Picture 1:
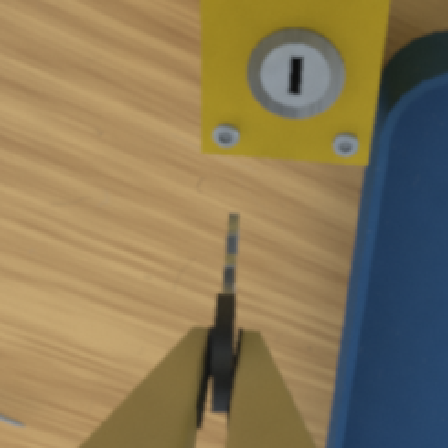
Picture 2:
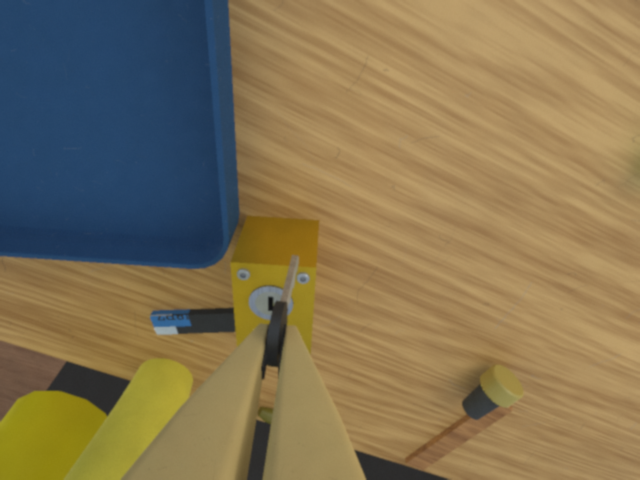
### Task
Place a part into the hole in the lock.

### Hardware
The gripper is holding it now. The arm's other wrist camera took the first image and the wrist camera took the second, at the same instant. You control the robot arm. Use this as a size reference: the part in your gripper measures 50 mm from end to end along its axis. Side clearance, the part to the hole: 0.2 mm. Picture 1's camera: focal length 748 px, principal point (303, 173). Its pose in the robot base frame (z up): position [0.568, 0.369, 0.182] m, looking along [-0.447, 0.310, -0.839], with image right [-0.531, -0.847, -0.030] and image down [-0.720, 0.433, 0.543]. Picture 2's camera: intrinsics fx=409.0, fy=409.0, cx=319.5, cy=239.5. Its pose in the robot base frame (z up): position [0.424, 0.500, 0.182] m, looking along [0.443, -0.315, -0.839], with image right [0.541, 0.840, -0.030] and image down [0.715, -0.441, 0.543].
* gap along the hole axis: 7.9 mm
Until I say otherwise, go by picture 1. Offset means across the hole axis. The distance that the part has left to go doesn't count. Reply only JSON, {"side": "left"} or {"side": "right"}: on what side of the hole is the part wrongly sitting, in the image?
{"side": "left"}
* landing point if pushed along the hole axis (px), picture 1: (237, 197)
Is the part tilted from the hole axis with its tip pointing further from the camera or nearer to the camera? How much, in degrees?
1 degree further
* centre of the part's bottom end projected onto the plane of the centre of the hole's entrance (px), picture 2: (297, 248)
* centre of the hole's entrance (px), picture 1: (295, 75)
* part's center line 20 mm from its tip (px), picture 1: (229, 277)
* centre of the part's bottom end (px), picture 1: (234, 217)
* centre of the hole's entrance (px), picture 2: (270, 303)
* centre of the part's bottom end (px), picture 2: (295, 259)
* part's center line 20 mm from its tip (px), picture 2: (287, 292)
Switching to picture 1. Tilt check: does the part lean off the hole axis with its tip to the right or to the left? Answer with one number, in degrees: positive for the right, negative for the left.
-4
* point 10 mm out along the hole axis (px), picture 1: (293, 98)
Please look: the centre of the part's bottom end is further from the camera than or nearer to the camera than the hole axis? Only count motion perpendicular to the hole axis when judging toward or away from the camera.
further
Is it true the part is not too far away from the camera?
No
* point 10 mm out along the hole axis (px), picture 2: (267, 319)
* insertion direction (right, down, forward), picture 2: [0.03, -0.54, 0.84]
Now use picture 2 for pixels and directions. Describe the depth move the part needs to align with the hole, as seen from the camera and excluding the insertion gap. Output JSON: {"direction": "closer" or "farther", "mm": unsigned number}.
{"direction": "farther", "mm": 32.5}
